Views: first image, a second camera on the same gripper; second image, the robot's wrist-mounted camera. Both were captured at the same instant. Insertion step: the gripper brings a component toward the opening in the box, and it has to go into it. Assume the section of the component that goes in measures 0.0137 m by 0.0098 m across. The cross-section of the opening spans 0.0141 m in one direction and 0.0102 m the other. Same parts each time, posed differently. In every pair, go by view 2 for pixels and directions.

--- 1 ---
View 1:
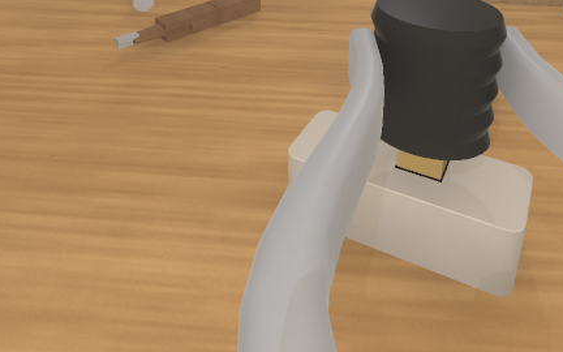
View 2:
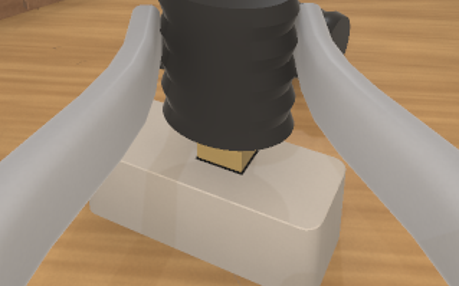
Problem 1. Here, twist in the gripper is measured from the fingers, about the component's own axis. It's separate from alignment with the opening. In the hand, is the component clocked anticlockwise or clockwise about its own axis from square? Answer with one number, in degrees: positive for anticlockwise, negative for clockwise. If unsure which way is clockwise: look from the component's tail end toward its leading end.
-28
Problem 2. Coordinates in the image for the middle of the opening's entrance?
(227, 154)

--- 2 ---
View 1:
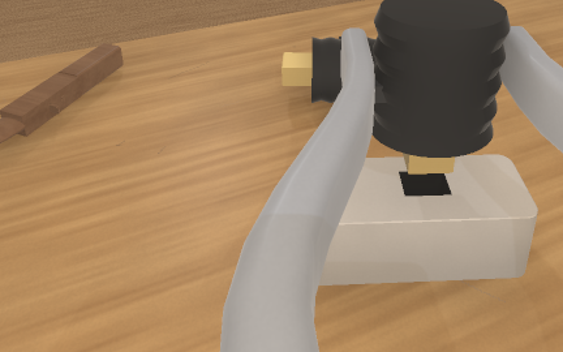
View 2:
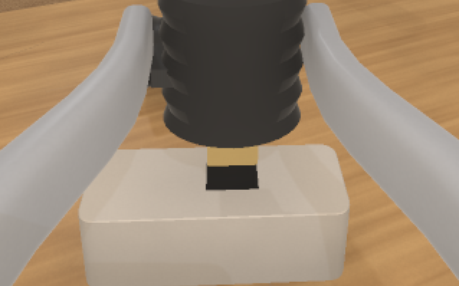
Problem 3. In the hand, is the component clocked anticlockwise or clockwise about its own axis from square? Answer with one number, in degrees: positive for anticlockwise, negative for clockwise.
0
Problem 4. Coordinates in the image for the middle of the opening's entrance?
(231, 175)

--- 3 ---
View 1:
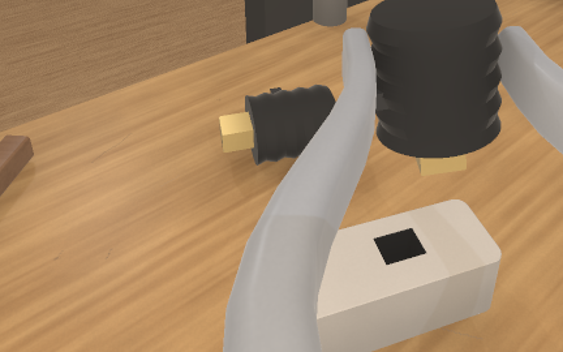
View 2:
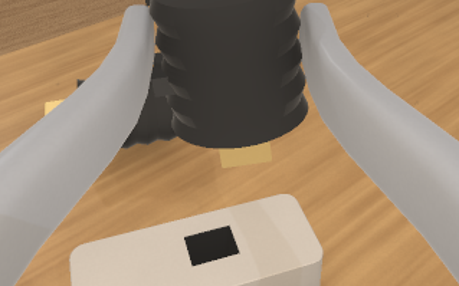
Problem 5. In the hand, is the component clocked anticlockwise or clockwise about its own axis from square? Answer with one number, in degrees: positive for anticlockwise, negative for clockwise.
1
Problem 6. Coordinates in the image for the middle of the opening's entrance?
(211, 245)
